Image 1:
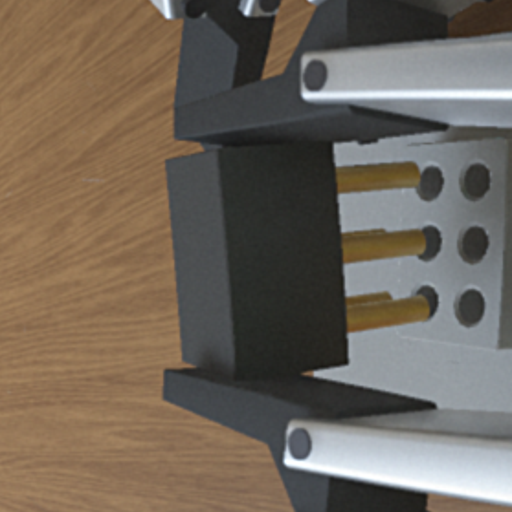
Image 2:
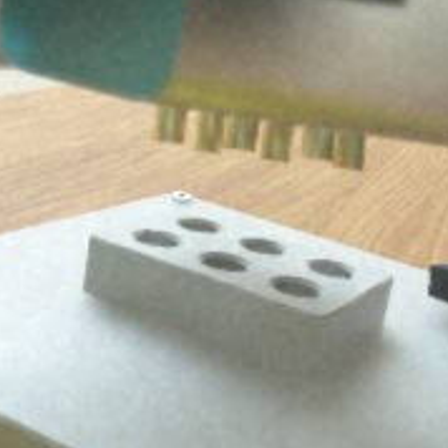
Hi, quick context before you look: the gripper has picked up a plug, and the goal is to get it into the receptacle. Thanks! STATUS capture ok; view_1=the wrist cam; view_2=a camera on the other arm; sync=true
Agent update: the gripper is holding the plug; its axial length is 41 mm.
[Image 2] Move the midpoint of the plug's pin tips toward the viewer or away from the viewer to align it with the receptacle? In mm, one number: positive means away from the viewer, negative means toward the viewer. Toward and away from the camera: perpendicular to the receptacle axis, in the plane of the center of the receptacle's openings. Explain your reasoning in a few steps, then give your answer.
Image 2: leading end at (257, 156), receptacle at (245, 253)
Image 1: leading end at (400, 241), receptacle at (449, 242)
Let g be the gap along the axis, d the offset away from image 2's camera, and s the offset to the right in image 2
s ≈ -0.7 mm
In image 2 it looks 14.4 mm out along the axis: 0.95 g + 0.31 d = 14.4
In image 1 it looks 0.5 mm across the axis (down is positive): 0.48 d - 0.88 s = 0.5
Solving: g = 15.2 mm, d = -0.2 mm
Answer: 0.2
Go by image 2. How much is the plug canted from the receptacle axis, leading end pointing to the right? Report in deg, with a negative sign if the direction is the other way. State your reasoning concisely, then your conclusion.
Leading end at (257, 156)
10 mm back along its center line: (267, 89)
If it were straight, that would be at (269, 89)
The difference has a component of 1.7 px to the left
At about 6.84 px/mm, that's 1.7 / 6.84 = 0.2 mm
Its back end leans asin(0.2 / 10) = 1° that way, so its leading end points to the right
Answer: 1
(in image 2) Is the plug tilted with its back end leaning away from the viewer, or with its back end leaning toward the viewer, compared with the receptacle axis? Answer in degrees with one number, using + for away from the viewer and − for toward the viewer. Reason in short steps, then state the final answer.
If it were straight, the plug would be seen about 78° from end-on
It's seen about 94° from end-on
Its back end leans 94 - 78 = 16° away from the viewer, so its leading end points toward the viewer
Answer: 16
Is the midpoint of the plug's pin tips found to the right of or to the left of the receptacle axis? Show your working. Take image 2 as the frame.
Leading end at (257, 156), receptacle at (245, 253)
Gap along the axis ≈ 15.2 mm
Pushed straight in, it lands at (240, 253)
Its miss has a component of 4.4 px to the left
Scale that way ≈ 6.6 px/mm
Offset = 4.4 / 6.6 = 0.7 mm
Answer: Left
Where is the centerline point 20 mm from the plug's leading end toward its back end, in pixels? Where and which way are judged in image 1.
(306, 251)
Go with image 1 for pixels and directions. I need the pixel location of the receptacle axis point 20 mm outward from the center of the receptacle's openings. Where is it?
(380, 237)
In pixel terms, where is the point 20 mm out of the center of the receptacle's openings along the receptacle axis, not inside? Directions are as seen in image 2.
(267, 125)
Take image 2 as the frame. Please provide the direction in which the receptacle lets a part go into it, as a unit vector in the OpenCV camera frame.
[-0.17, 0.96, 0.24]
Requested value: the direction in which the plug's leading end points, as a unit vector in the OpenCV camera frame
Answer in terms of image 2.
[-0.15, 0.99, -0.04]
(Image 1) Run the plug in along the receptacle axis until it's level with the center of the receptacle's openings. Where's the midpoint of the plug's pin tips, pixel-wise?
(451, 244)
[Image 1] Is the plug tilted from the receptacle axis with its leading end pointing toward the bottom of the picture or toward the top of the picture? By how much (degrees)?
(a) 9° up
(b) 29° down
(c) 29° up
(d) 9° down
a
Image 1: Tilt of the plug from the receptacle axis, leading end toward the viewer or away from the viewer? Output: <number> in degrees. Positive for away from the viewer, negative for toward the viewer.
-13
